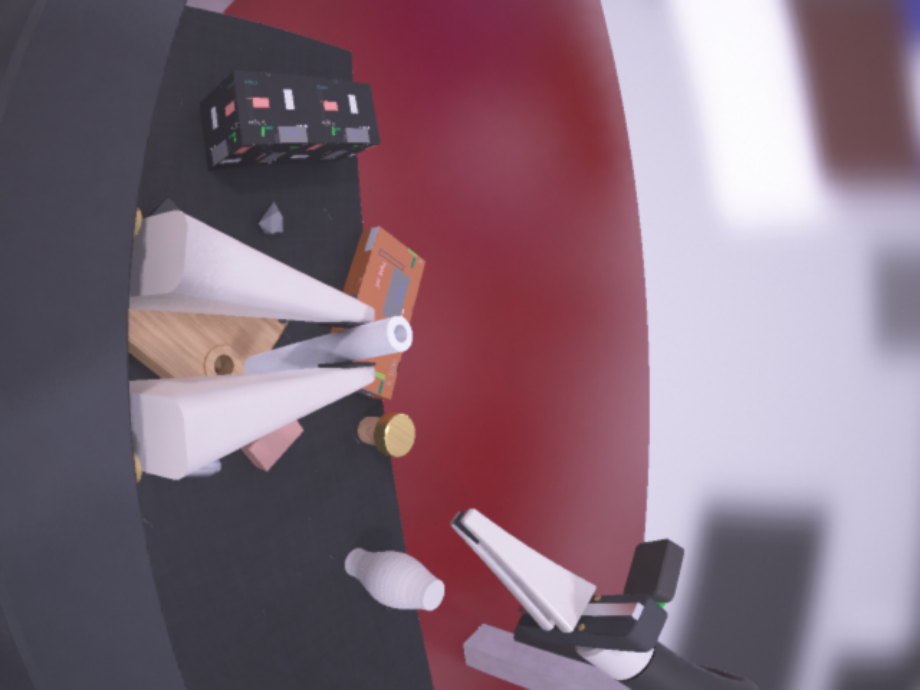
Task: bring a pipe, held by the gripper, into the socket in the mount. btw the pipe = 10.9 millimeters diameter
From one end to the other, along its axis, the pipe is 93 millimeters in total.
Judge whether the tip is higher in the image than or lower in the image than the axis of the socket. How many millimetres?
1 mm higher
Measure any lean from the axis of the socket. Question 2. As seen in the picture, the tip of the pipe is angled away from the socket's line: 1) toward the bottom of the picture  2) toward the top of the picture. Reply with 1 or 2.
1
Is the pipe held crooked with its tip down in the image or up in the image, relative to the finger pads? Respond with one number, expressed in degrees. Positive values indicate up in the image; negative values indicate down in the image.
-8
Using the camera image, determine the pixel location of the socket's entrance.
(224, 366)
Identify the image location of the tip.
(254, 367)
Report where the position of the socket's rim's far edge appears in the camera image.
(233, 367)
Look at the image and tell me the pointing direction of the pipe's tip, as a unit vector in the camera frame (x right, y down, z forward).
[-0.80, 0.15, 0.58]
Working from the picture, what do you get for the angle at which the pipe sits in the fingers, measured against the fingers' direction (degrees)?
66
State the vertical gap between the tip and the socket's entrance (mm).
33
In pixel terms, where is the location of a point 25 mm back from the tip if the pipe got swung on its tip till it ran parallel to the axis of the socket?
(283, 369)
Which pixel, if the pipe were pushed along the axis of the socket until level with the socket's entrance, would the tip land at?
(224, 365)
